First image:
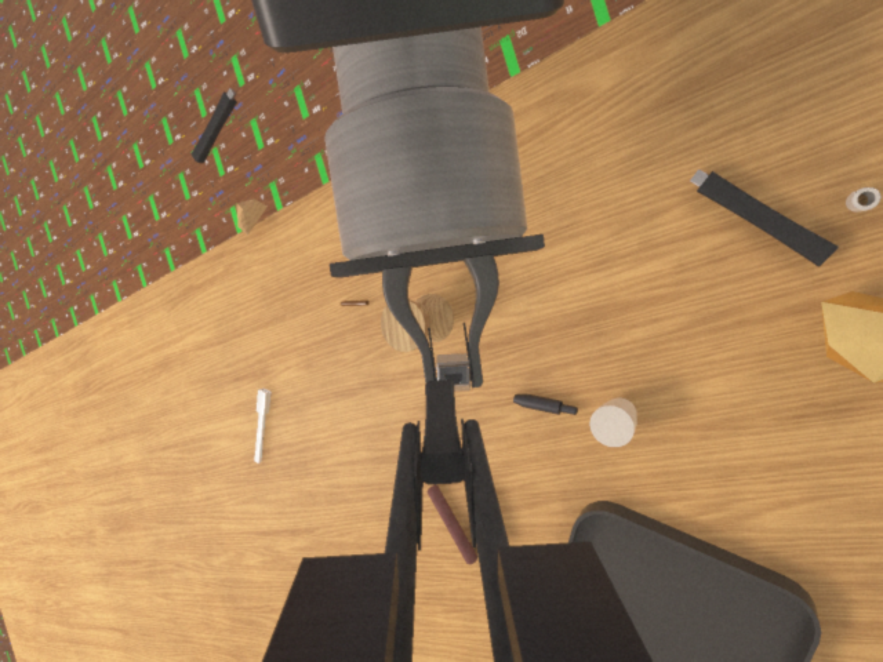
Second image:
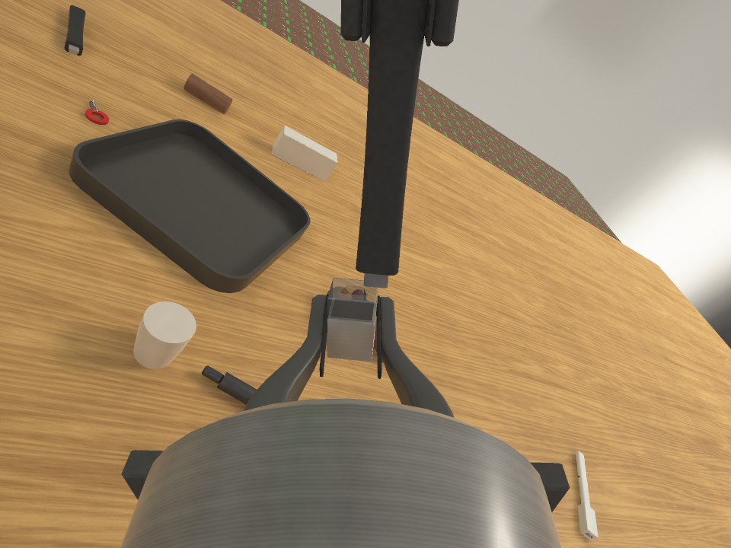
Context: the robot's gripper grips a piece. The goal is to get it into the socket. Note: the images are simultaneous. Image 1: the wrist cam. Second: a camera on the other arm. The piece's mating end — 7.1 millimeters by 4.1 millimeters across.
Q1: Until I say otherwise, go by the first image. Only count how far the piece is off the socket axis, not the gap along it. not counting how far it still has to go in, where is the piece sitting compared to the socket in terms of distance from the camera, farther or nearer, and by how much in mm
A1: farther, 2.1 mm
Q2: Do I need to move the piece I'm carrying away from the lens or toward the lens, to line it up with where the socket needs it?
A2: I need to move it toward the lens.
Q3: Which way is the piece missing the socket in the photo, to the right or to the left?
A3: It's missing it to the left.
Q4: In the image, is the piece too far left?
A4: Yes
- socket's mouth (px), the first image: (453, 379)
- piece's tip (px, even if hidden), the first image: (439, 386)
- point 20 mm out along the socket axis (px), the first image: (456, 394)
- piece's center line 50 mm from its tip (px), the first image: (441, 432)
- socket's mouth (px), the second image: (354, 289)
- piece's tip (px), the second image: (375, 283)
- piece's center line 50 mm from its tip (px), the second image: (390, 109)
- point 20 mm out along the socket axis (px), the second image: (357, 228)
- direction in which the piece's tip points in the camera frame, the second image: [-0.05, 0.83, 0.56]
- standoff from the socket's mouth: 1.0 mm
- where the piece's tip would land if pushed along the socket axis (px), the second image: (375, 286)
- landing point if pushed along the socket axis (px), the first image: (439, 385)
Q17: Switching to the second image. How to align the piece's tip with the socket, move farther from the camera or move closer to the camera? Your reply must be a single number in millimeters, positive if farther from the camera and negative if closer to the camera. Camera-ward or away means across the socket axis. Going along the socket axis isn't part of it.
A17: -2.1
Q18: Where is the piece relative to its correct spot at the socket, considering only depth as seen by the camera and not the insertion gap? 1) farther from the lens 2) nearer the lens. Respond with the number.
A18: 1
